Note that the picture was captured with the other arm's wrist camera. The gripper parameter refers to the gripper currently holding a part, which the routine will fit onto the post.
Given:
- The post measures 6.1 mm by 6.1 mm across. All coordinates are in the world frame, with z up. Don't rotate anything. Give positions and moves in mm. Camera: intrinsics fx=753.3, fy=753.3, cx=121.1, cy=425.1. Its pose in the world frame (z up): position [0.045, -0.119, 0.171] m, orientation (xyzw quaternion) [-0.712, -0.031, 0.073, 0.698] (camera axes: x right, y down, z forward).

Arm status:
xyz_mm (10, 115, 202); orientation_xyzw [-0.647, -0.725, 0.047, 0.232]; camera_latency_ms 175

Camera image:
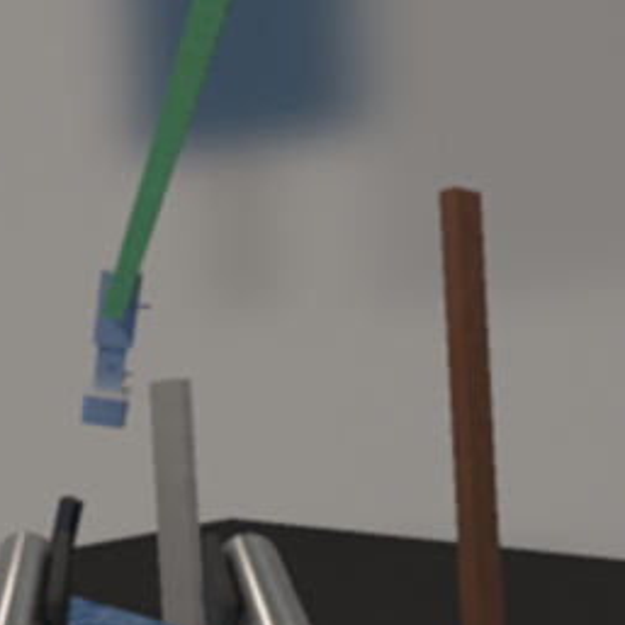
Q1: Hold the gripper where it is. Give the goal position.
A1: (10, 115, 202)
